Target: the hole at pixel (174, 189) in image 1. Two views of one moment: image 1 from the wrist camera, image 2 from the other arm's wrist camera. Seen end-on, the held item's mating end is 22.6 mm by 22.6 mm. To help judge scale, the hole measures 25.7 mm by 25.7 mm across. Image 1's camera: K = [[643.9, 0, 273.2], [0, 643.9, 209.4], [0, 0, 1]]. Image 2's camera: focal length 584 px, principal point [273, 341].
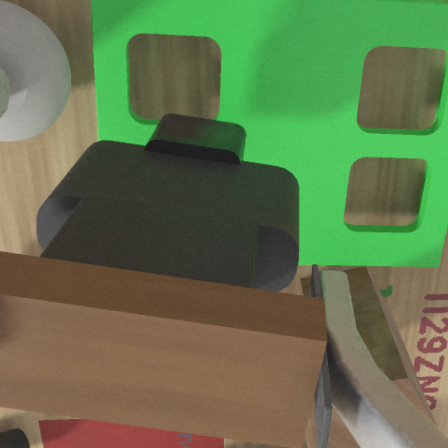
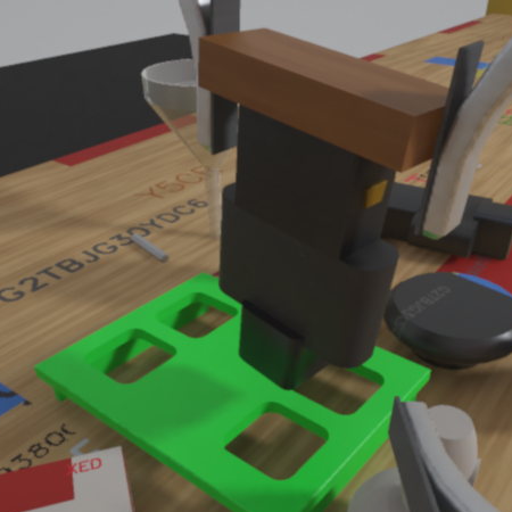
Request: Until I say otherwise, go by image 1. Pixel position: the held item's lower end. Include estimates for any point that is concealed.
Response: [200, 157]
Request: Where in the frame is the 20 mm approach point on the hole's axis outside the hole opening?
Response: [169, 221]
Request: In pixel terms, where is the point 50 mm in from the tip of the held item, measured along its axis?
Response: [165, 254]
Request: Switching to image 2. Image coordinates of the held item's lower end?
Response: [285, 358]
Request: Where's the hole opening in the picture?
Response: [336, 381]
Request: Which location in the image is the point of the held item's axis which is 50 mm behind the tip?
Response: [307, 209]
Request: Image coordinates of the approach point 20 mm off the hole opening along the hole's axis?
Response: [341, 333]
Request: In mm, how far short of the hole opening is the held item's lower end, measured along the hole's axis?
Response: 17.1 mm
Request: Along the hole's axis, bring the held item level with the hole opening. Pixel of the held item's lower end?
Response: [285, 400]
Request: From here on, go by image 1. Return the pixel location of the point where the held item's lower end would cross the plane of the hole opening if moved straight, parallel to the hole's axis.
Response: [202, 134]
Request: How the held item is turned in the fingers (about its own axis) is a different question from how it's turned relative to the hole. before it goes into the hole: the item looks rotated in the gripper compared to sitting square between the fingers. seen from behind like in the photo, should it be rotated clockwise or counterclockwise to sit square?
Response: counterclockwise
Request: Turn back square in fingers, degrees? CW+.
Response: -5°
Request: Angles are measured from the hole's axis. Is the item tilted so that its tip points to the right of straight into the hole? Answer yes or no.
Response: yes
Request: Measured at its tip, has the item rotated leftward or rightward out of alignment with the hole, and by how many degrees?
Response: Rightward, 6°
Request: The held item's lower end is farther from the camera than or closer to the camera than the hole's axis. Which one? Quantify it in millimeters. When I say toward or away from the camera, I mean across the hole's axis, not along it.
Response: closer, 18.6 mm
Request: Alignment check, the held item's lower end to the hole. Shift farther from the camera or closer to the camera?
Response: farther
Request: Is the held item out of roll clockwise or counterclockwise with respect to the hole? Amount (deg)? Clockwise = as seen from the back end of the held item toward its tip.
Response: clockwise, 5°
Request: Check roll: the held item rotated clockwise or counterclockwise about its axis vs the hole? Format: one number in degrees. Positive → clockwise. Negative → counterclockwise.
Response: 5
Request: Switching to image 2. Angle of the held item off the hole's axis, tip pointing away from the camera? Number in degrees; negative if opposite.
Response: 3
